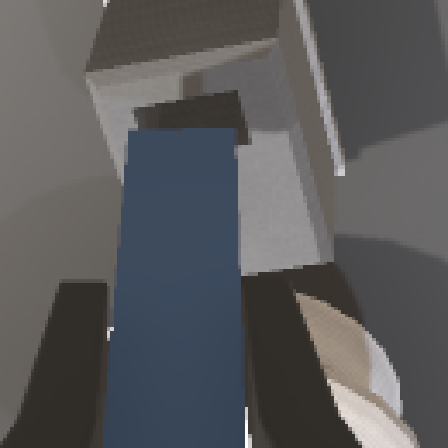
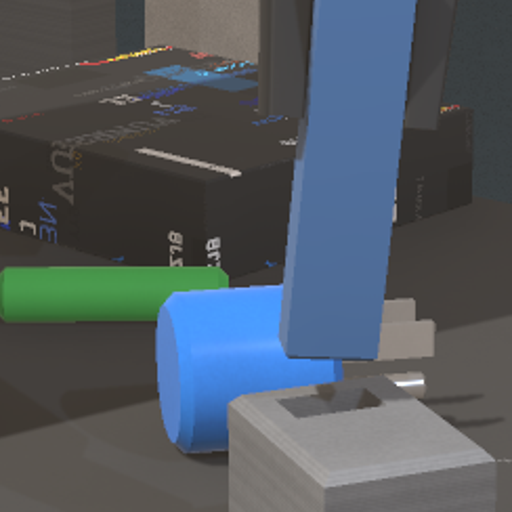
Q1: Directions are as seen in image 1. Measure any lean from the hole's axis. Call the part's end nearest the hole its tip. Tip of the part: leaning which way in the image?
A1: Left
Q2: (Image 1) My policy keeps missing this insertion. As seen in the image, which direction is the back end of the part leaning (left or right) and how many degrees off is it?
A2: Right, 5 degrees
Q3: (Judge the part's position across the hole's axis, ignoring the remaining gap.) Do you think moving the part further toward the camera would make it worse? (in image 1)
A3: Yes
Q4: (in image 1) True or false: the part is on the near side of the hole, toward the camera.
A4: True
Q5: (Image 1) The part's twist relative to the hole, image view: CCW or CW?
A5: CW
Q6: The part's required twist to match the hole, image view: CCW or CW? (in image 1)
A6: CCW
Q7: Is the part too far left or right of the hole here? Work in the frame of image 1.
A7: left
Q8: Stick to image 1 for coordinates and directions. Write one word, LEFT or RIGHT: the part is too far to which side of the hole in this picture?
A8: LEFT
